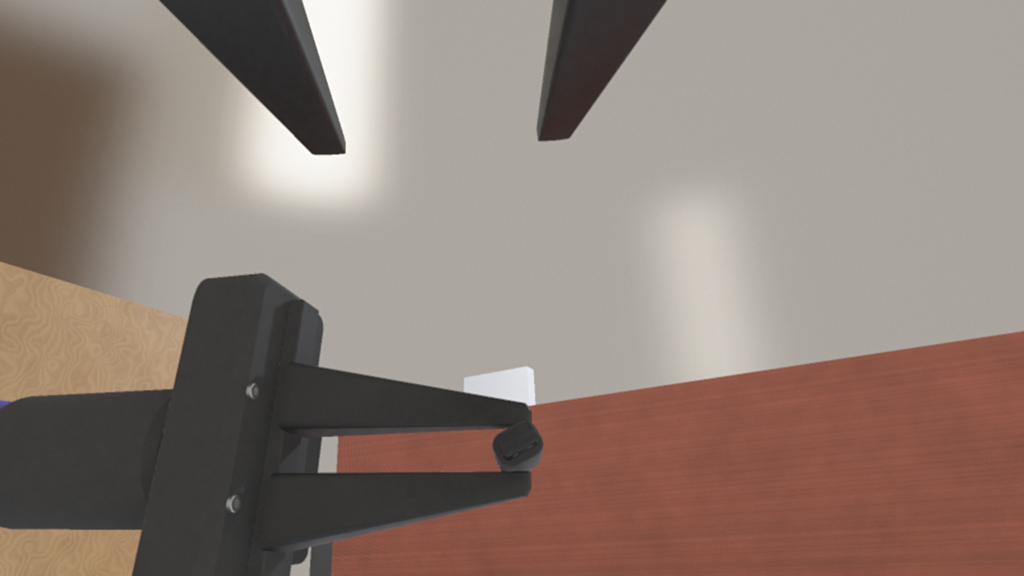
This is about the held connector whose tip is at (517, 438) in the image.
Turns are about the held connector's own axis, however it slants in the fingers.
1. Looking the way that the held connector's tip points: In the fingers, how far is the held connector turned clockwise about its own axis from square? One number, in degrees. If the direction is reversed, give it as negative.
+30

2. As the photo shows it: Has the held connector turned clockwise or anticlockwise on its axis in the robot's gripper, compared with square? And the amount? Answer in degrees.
30° anticlockwise

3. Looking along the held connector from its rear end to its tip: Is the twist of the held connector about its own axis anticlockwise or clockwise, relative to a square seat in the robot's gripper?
Clockwise

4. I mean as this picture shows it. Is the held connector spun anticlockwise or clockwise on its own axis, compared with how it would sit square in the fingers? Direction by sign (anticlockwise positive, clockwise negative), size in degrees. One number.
+30
